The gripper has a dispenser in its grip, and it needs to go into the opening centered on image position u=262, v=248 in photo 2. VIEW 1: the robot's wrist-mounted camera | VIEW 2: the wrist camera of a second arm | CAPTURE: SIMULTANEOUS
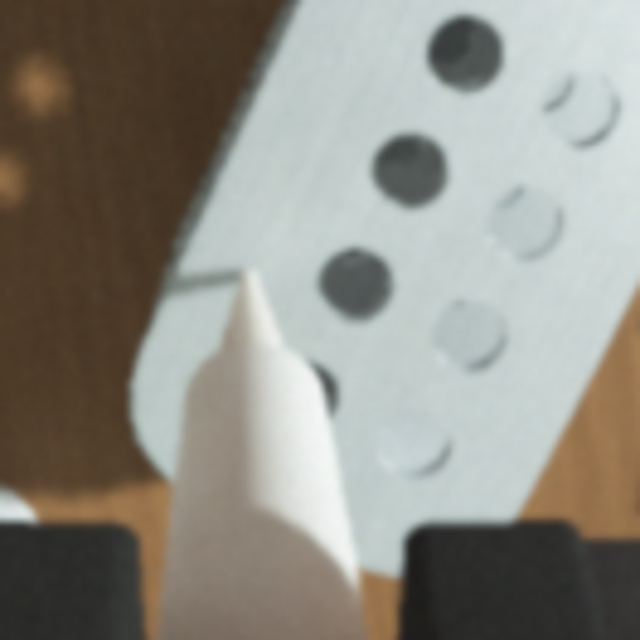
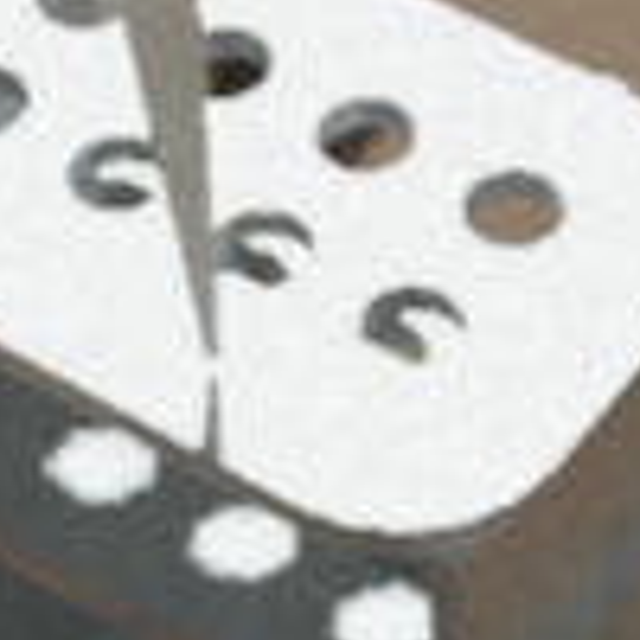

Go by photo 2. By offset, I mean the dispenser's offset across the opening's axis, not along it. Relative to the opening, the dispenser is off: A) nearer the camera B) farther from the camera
A
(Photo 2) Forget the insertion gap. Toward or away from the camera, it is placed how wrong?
Too much toward the camera
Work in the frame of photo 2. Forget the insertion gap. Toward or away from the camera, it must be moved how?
Away from the camera
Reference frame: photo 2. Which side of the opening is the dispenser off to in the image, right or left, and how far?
Left, 4 mm
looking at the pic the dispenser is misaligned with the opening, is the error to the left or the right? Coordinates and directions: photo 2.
to the left
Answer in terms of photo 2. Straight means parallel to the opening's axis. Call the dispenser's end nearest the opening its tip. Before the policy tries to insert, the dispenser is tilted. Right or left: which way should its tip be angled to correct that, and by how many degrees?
Left, 1.9 degrees
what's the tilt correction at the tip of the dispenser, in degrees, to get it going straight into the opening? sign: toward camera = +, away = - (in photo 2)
-2.5°
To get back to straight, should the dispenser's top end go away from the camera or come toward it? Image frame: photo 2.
Toward
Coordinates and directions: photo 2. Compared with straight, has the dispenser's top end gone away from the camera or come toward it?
Away
